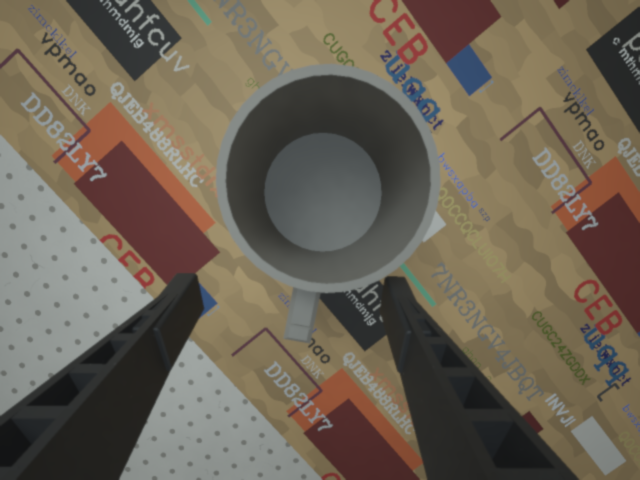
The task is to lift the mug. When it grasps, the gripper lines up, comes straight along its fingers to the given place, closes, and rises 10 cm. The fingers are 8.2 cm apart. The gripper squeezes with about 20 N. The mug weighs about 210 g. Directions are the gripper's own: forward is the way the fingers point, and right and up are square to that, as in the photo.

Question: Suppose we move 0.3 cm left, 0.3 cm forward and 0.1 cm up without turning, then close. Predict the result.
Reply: It's held firmly, and lifts cleanly.
